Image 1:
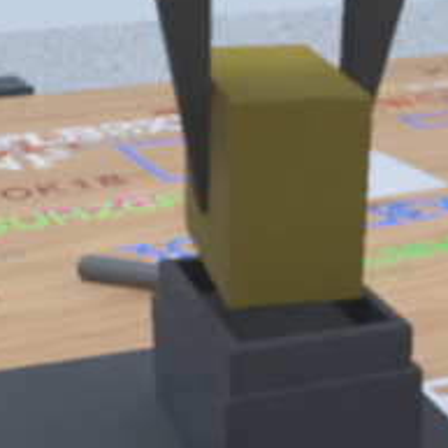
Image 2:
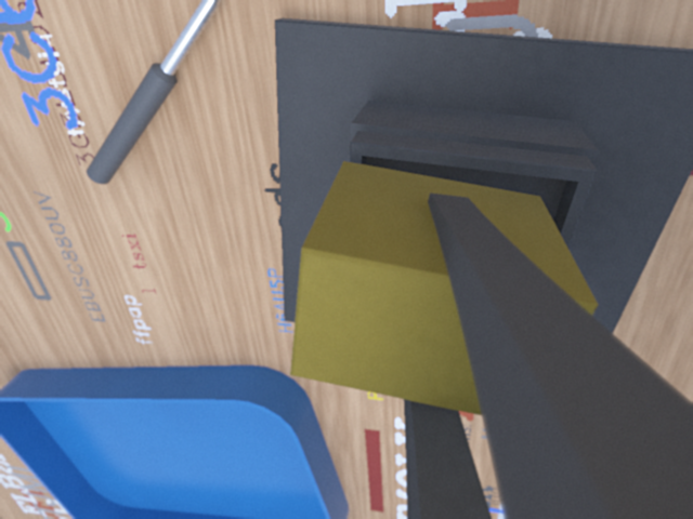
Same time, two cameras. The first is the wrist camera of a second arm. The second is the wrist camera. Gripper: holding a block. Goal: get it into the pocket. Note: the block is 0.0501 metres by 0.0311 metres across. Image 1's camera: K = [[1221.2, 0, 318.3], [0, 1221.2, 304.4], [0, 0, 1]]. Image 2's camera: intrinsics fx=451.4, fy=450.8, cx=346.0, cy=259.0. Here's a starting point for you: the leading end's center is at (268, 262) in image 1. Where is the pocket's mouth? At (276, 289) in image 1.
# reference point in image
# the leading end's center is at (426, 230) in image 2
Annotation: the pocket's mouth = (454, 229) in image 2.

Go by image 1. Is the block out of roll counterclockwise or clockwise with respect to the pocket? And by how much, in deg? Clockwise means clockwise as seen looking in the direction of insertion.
clockwise, 4°
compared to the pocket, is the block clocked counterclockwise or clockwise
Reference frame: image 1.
clockwise
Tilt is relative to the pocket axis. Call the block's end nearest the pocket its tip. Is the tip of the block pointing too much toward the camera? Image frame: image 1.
No
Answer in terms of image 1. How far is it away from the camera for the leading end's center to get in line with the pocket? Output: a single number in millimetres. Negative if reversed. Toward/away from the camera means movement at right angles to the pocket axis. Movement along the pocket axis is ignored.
-7.2
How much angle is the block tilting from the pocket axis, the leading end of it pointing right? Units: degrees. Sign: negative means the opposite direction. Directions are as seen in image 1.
-2
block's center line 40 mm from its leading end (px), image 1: (271, 99)
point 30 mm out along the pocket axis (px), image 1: (275, 165)
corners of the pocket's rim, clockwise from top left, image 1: (173, 261), (307, 244), (393, 320), (239, 343)
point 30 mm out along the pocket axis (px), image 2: (452, 291)
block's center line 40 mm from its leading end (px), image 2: (426, 322)
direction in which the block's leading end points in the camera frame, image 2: [0.15, -0.51, 0.85]
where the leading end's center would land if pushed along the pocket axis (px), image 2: (427, 224)
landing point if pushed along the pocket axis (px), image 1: (268, 278)
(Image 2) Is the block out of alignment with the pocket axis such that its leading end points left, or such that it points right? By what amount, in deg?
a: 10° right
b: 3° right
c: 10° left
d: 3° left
d
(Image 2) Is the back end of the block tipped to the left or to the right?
right
